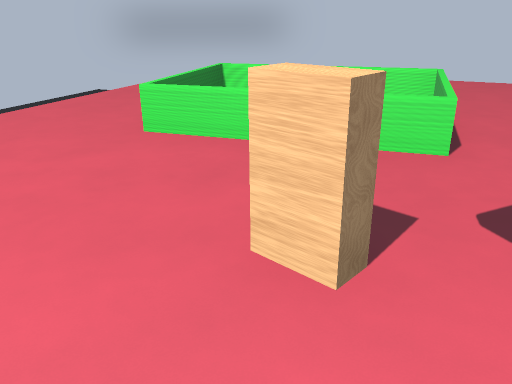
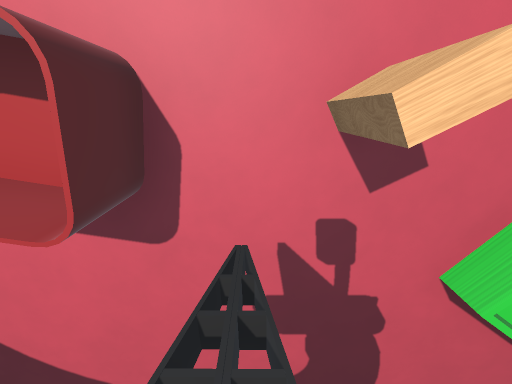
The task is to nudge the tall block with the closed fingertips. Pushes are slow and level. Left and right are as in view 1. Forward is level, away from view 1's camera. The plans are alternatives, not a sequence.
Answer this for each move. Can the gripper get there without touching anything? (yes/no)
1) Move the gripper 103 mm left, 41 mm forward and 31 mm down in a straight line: no
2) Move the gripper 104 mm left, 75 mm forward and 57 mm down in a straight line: no
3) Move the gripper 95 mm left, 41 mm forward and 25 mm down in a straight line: no
